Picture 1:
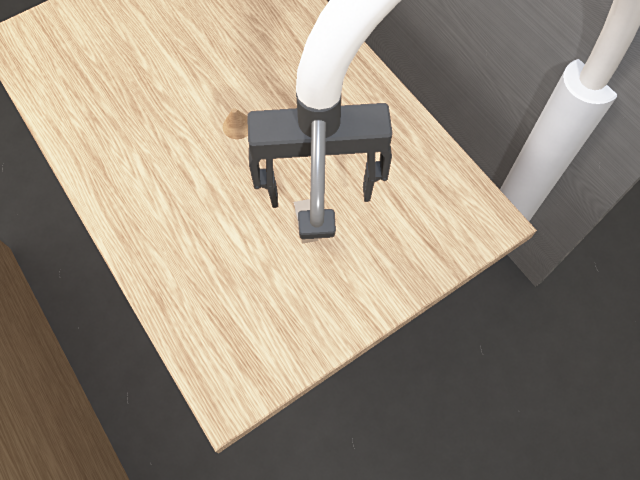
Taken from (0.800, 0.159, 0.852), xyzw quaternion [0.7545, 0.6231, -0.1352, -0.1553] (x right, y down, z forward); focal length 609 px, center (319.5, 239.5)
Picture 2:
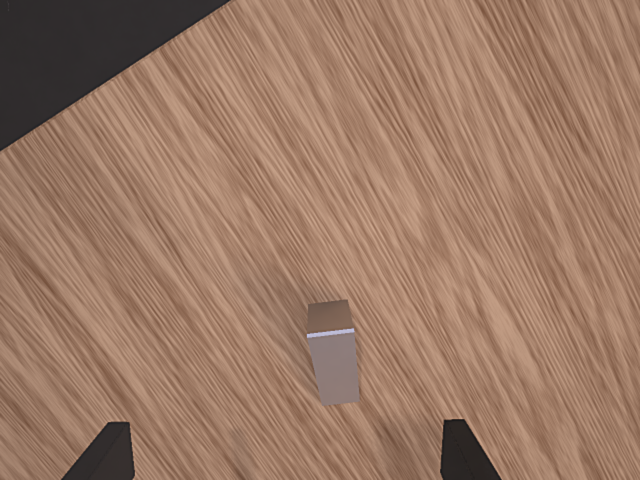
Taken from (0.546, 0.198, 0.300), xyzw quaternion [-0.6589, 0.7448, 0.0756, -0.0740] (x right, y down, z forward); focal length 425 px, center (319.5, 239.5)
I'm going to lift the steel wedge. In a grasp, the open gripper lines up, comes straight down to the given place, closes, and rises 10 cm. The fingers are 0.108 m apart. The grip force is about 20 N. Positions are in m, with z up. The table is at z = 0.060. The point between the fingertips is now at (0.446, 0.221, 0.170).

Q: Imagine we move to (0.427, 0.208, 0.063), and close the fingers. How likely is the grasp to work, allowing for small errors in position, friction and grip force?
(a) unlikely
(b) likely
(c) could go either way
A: b

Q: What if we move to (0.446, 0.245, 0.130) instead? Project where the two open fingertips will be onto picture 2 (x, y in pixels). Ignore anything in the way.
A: (114, 393) and (360, 391)

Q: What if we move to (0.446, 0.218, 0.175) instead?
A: (134, 457) and (454, 455)

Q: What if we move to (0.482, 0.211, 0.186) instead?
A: (116, 375) and (483, 373)

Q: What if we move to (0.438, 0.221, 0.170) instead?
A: (137, 467) and (442, 464)
